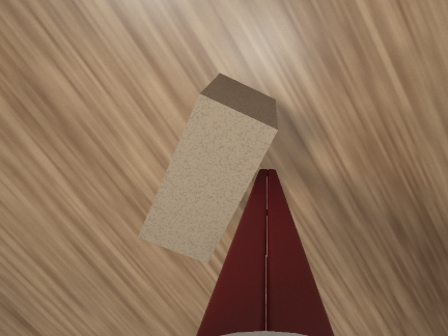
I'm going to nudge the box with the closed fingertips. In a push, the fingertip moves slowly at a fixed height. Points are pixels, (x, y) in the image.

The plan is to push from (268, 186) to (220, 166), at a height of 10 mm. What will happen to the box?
It slides, and turns clockwise by about 25° (seen from above).
